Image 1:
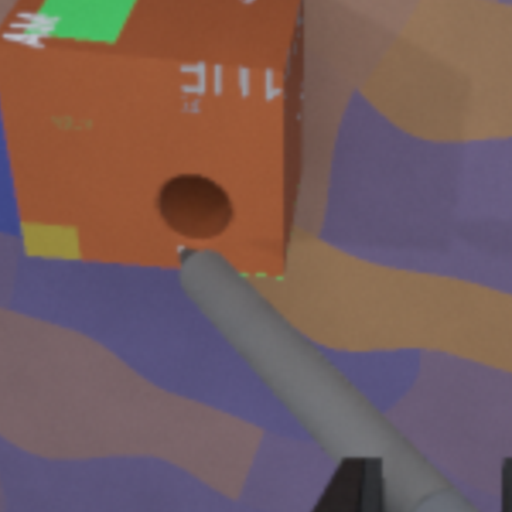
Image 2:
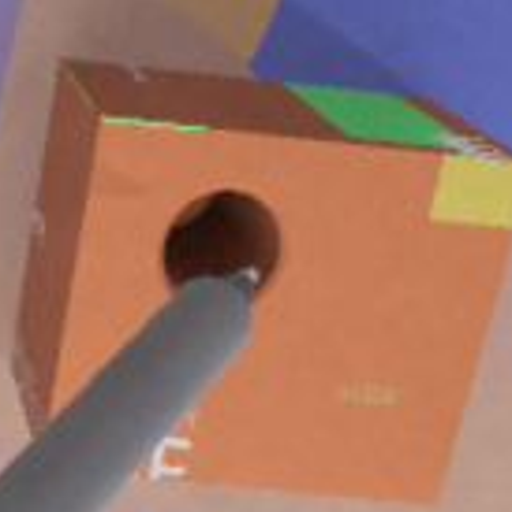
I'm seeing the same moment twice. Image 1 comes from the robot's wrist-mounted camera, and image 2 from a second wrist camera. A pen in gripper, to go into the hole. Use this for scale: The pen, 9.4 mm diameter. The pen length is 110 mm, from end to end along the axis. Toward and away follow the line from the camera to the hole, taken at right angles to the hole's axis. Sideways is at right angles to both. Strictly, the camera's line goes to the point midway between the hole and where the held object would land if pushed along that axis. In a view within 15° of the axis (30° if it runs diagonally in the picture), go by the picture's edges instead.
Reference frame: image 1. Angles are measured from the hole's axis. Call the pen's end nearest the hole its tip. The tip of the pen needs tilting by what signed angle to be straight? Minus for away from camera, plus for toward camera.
+20.2°

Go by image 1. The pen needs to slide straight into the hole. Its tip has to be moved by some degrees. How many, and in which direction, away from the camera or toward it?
20.2 degrees, toward the camera.

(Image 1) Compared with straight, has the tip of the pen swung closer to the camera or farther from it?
farther

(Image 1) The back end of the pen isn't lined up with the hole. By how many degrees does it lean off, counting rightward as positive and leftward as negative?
+23.3°

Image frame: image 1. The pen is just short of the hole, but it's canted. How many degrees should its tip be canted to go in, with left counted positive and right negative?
-23.3°

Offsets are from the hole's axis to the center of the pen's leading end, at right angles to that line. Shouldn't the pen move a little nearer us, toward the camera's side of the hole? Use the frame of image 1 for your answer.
Yes
